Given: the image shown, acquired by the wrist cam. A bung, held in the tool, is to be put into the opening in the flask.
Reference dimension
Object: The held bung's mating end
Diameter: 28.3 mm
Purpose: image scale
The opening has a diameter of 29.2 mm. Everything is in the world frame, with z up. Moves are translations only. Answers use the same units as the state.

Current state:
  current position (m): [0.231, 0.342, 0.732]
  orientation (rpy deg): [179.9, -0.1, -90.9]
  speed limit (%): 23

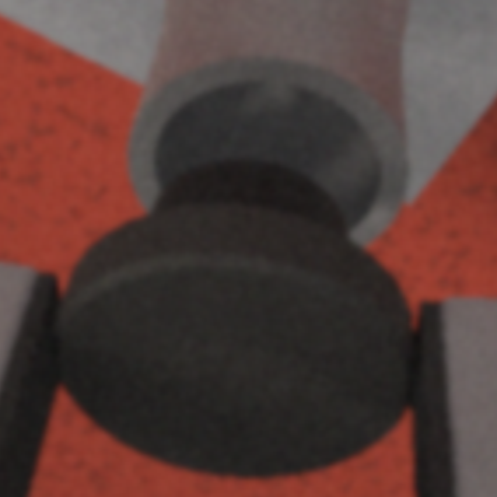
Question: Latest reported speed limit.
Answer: 23%

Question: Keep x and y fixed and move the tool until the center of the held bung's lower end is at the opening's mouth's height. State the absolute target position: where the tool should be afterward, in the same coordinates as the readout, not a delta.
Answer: [0.231, 0.342, 0.725]

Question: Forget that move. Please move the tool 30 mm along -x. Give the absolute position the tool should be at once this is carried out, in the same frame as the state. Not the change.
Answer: [0.201, 0.342, 0.732]
